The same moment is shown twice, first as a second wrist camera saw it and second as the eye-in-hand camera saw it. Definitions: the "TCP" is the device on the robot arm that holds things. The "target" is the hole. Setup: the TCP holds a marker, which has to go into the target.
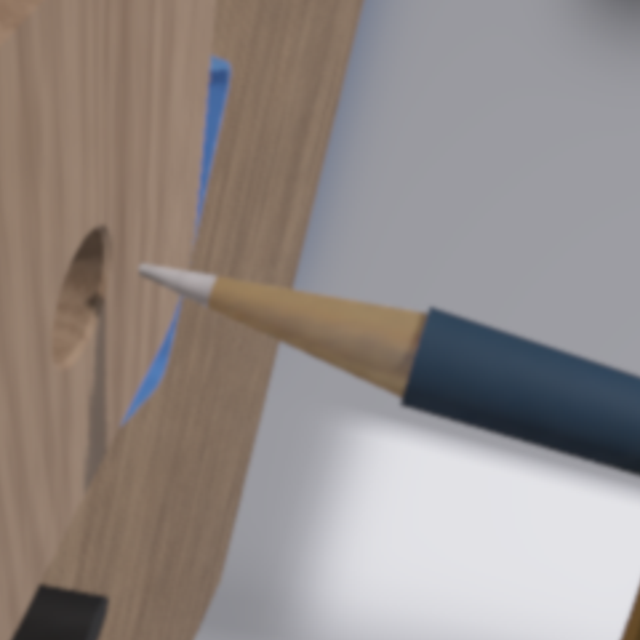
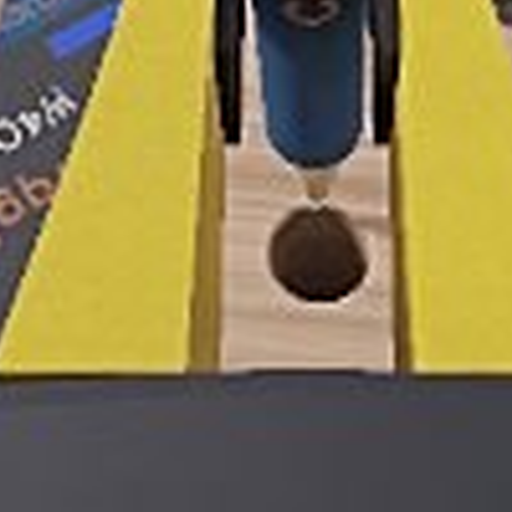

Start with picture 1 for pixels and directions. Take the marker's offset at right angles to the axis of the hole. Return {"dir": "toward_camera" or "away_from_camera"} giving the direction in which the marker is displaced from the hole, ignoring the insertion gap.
{"dir": "away_from_camera"}
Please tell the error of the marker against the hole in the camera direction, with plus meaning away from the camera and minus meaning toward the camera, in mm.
+2.6 mm
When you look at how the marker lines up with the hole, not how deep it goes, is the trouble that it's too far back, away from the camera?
Yes
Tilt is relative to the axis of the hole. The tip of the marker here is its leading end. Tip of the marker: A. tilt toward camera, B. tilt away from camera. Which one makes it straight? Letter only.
A
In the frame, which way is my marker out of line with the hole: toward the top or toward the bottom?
top
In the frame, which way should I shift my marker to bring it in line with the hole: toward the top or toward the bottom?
bottom
